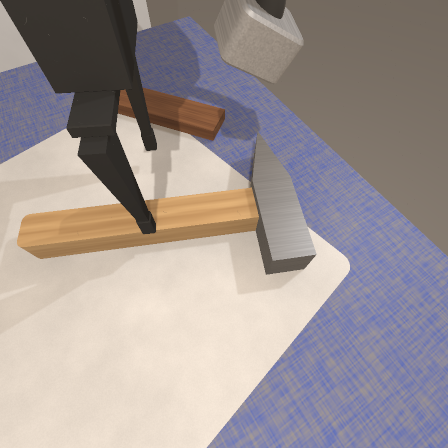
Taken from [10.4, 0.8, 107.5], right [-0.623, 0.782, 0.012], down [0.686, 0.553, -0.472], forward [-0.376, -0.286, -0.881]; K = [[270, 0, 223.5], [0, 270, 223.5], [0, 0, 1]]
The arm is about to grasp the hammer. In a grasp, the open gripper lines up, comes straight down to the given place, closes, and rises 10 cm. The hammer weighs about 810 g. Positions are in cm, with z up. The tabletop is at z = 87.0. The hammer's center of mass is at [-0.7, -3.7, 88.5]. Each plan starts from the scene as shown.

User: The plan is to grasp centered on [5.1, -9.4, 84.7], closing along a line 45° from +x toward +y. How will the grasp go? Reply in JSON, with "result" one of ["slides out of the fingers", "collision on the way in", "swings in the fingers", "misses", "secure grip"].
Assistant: {"result": "collision on the way in"}

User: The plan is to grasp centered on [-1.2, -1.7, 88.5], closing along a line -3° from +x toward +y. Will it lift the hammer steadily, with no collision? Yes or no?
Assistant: No

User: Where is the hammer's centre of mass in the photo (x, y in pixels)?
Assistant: [262, 210]
